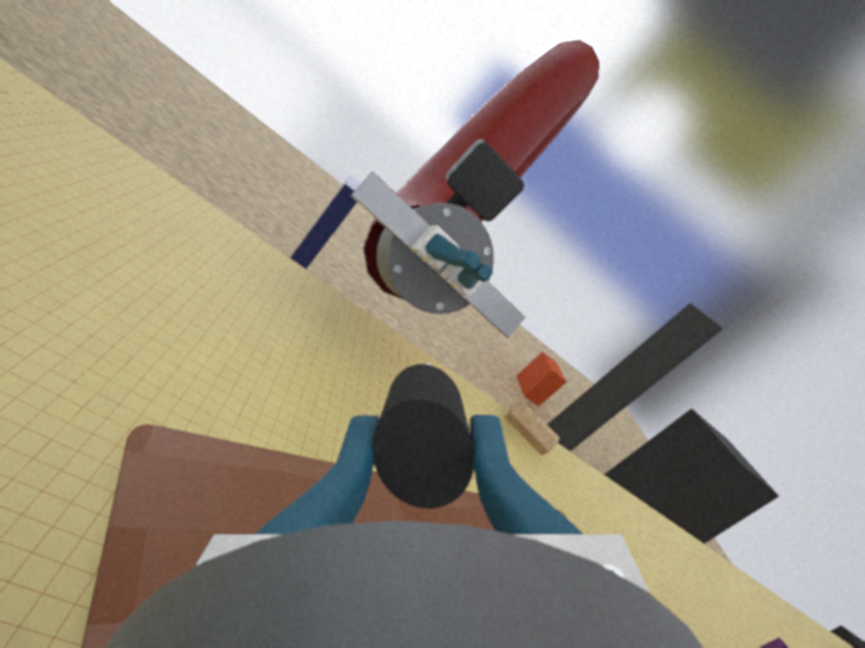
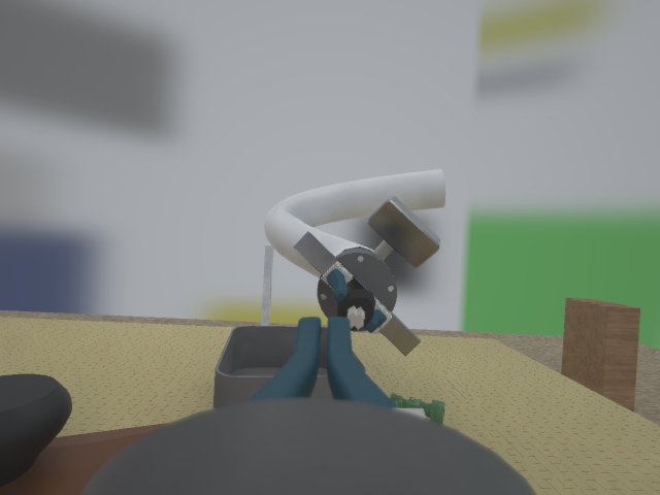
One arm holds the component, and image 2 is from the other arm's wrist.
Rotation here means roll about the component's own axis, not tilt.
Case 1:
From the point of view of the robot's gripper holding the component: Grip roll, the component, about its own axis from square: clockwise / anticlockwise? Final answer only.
Anticlockwise
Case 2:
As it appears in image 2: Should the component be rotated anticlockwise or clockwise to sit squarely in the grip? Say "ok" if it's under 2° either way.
Anticlockwise
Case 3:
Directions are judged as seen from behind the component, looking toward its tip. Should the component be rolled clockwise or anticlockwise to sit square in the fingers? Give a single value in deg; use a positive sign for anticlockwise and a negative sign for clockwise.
-10
